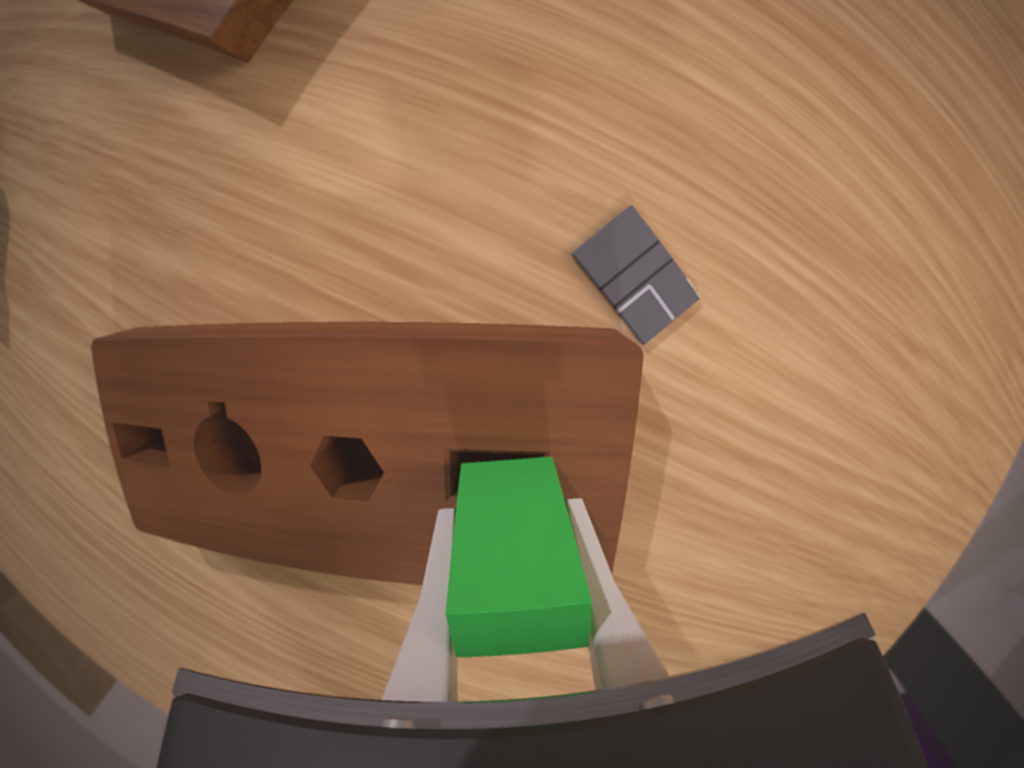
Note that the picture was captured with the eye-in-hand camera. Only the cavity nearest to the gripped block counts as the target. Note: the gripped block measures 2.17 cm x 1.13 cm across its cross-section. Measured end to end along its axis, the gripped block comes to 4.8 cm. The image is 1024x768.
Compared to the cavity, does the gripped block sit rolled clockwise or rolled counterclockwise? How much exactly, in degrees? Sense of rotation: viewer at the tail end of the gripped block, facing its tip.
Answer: 6 degrees counterclockwise
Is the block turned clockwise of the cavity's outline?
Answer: No.
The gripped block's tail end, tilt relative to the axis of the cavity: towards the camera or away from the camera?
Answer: Away
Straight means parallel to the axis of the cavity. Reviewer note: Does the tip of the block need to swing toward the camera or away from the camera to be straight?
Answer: The tip needs to swing 2° away from the camera.
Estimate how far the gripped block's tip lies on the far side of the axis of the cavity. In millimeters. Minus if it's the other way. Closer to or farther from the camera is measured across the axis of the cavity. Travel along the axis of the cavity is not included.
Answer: -0.7
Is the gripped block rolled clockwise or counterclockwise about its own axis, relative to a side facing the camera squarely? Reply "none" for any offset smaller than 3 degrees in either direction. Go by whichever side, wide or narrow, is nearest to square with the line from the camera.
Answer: none
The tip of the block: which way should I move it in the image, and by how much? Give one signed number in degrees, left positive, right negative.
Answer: -3°
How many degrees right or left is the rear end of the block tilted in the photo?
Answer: 3° right.
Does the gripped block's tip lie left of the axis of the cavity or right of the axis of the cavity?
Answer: Right
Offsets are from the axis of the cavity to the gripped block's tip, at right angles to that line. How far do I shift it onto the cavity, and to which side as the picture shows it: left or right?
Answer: 3.1 mm to the left
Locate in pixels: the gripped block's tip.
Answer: (508, 480)
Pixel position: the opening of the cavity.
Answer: (496, 478)
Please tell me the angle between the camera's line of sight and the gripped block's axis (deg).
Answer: 30
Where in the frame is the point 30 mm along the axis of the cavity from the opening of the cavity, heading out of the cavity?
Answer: (489, 551)
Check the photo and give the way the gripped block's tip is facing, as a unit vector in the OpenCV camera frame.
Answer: [-0.05, -0.31, 0.95]
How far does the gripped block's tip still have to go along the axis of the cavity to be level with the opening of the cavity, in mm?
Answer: 1.9 mm
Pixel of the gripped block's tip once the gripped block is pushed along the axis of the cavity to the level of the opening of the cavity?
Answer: (508, 476)
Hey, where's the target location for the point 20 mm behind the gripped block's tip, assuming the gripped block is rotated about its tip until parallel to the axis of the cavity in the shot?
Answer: (506, 526)
